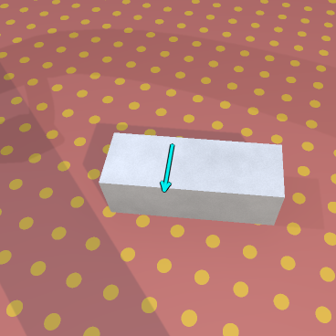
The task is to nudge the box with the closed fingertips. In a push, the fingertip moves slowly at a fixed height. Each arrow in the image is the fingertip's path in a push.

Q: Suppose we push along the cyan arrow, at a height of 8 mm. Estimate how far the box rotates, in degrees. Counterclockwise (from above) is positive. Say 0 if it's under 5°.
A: 26

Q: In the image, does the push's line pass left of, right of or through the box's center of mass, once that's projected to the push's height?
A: Left of it

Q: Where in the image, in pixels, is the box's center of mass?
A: (194, 179)

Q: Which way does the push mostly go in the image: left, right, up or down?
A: down

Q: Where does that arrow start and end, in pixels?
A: From (172, 145) to (164, 190)
